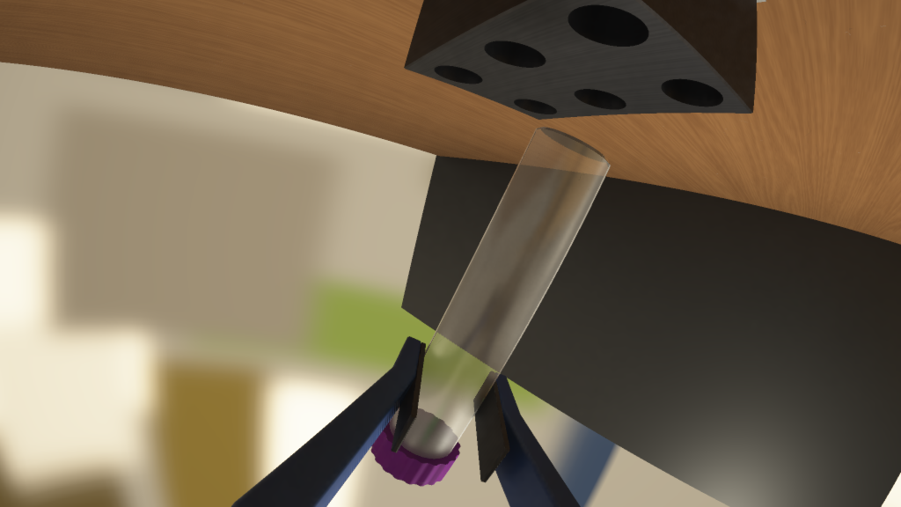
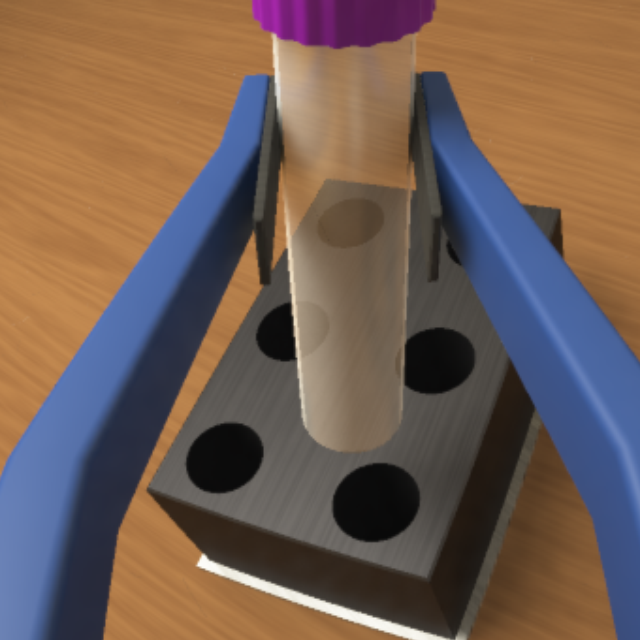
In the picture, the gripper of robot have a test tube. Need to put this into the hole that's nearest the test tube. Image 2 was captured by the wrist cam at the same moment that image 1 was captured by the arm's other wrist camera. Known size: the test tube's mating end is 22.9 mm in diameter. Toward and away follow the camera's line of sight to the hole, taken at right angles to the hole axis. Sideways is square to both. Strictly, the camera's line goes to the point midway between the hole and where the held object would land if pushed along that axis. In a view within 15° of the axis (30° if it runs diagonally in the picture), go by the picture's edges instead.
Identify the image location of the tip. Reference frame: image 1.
(574, 144)

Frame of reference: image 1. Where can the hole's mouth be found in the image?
(608, 27)

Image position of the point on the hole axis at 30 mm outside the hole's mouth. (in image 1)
(591, 123)

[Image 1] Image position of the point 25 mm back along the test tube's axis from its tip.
(534, 225)

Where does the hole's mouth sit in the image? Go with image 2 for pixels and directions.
(375, 501)

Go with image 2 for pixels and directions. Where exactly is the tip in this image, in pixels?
(352, 415)

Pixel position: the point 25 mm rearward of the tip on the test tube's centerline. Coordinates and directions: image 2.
(350, 342)

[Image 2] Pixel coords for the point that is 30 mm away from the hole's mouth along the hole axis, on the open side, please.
(350, 446)

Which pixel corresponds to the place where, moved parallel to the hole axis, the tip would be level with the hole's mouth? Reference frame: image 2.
(382, 485)

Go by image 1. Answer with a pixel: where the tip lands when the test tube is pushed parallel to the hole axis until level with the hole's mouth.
(596, 30)

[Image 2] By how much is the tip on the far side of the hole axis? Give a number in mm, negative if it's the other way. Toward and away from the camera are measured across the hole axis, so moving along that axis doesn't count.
3.8

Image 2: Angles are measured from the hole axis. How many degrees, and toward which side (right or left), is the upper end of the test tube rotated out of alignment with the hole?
13° to the right

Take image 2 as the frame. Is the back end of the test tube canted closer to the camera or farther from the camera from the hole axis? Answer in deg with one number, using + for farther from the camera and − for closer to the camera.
1

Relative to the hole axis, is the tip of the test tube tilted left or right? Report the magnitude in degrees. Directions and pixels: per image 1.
13 degrees right

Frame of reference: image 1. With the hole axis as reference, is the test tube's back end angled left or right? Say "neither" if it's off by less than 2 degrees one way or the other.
Left
